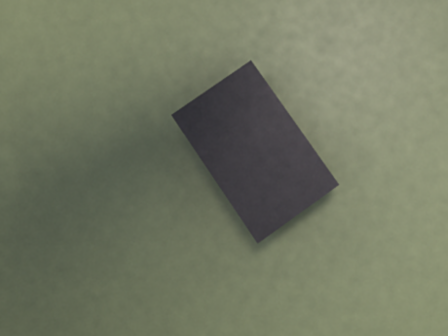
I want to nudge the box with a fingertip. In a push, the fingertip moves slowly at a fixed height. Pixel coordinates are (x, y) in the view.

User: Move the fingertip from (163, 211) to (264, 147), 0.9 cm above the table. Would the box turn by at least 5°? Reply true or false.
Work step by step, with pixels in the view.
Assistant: In the view, it goes mostly right.
The center of mass is at (258, 150).
The push's line passes through the center of mass.
Pushing right, through the center of mass, slides it with almost no turn.
Answer: false
